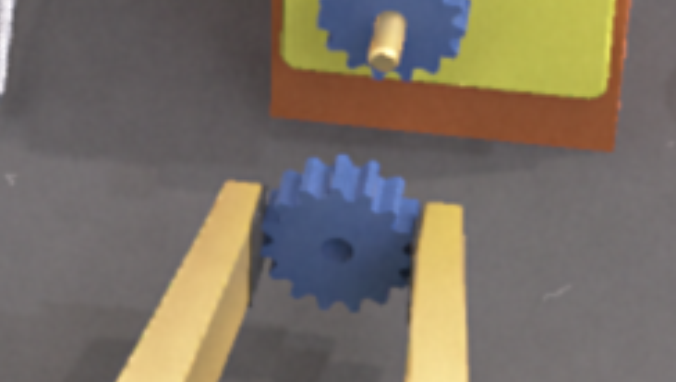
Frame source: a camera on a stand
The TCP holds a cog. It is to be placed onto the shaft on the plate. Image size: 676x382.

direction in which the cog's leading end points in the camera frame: [0.16, -0.55, 0.82]
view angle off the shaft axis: 40°

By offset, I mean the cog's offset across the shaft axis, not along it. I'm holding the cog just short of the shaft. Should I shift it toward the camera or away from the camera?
I should shift it toward the camera.
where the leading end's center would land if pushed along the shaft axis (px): (366, 109)

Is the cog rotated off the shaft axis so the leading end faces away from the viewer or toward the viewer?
away

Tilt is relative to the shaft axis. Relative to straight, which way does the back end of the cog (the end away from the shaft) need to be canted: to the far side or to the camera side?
Far side
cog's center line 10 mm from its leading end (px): (337, 249)
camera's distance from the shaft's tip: 68.5 cm
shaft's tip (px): (383, 62)
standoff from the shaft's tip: 3.31 cm
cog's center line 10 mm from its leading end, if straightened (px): (337, 251)
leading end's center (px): (344, 217)
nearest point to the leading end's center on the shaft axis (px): (362, 169)
